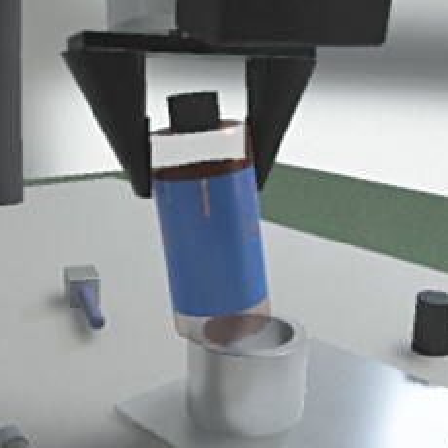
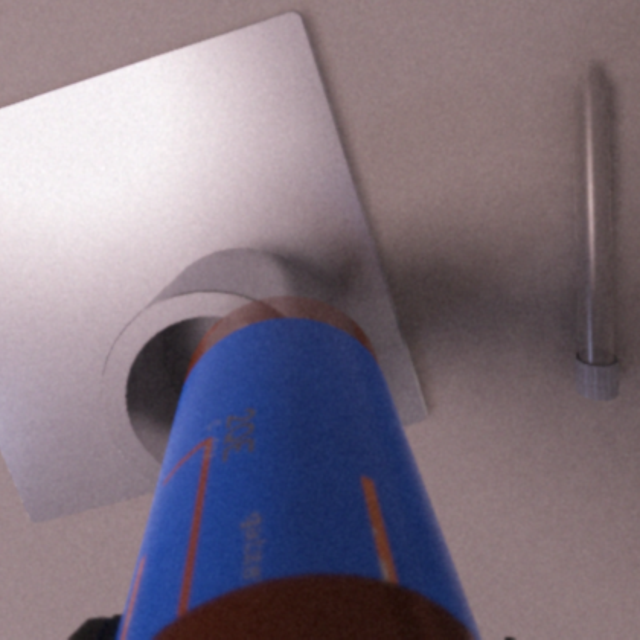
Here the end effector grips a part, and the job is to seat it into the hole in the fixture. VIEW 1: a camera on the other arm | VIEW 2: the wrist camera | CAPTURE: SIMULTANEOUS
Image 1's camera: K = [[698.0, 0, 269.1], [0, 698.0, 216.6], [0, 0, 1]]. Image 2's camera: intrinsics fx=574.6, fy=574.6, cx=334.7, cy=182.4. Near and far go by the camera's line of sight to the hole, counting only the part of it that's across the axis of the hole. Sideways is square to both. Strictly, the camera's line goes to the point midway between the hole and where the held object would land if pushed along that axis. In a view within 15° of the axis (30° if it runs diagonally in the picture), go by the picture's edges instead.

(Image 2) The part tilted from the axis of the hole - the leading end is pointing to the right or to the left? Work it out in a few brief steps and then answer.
Leading end at (284, 381)
30 mm back along its center line: (289, 489)
If it were straight, that would be at (257, 480)
The difference has a component of 33.8 px to the right
At about 6.75 px/mm, that's 33.8 / 6.75 = 5.0 mm
Its back end leans asin(5.0 / 30) = 10° that way, so its leading end points to the left
So: Left

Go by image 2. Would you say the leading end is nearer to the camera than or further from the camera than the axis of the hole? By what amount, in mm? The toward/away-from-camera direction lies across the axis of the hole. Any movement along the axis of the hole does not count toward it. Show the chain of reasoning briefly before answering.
Image 2: leading end at (284, 381), hole at (214, 402)
Image 1: leading end at (224, 324), hole at (248, 330)
Let g be the gap along the axis, d the offset away from image 2's camera, and s the offset to the right in image 2
s ≈ 12.1 mm
In image 2 it looks -8.9 mm out along the axis: 0.54 g + 0.84 d - 0.07 s = -8.9
In image 1 it looks 1.7 mm out along the axis: 0.92 g + 0.38 d - 0.06 s = 1.7
Solving: g = 9.0 mm, d = -15.4 mm
So: Nearer, 15.4 mm

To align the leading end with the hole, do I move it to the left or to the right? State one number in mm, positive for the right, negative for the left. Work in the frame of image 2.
-12.1

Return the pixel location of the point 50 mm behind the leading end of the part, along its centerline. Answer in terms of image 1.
(207, 203)

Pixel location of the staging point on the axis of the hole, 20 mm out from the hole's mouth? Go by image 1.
(250, 285)

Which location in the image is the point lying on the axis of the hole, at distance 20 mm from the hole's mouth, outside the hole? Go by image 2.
(186, 459)

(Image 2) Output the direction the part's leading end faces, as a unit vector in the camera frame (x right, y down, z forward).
[-0.11, -0.20, 0.97]

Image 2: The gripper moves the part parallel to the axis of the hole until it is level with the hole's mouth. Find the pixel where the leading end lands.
(290, 360)

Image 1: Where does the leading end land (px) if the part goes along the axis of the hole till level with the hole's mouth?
(223, 346)
